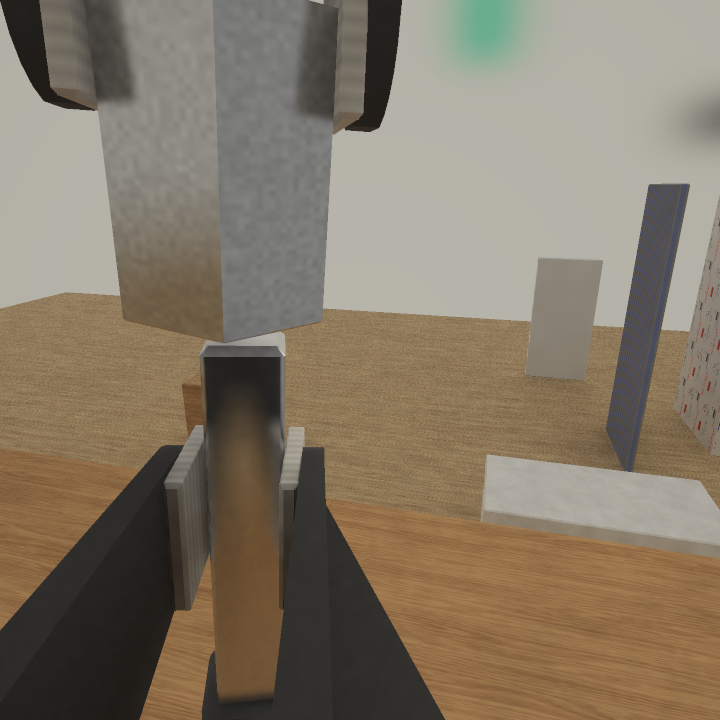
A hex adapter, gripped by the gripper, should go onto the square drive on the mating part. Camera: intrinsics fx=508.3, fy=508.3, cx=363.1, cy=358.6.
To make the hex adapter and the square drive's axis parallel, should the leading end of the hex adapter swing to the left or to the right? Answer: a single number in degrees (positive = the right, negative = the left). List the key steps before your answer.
Leading end at [229, 304]
20 mm back along its center line: [223, 113]
If it were straight, that would be at [223, 114]
The difference has a component of 1.2 px to the right
At about 10.26 px/mm, that's 1.2 / 10.26 = 0.1 mm
Its rear end leans asin(0.1 / 20) = 0° that way
Answer: 0
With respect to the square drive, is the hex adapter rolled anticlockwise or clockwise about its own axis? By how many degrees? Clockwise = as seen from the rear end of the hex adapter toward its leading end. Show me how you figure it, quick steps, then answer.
Across its leading end, its midline runs from [135, 302] to [316, 305]
Matched to the square drive, that would run from [136, 301] to [316, 307]
So it's rolled about 3° anticlockwise
Answer: Anticlockwise, 3°
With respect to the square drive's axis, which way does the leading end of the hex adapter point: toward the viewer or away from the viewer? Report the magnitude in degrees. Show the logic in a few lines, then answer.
Leading end at [229, 304]
20 mm back along its center line: [223, 113]
If it were straight, that would be at [223, 114]
The difference has a component of 2.4 px toward the viewer
At about 1.12 px/mm, that's 2.4 / 1.12 = 2.1 mm
Its rear end leans asin(2.1 / 20) = 6° that way, so its leading end points away from the viewer
Answer: Away, 6°
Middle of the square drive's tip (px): [245, 336]
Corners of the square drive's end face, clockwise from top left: [214, 326], [278, 327], [278, 346], [206, 346]
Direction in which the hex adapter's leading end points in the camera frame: [-0.09, 0.90, 0.42]
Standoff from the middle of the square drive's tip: 3.9 mm
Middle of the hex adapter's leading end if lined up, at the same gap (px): [244, 304]
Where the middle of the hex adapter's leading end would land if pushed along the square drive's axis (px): [230, 336]
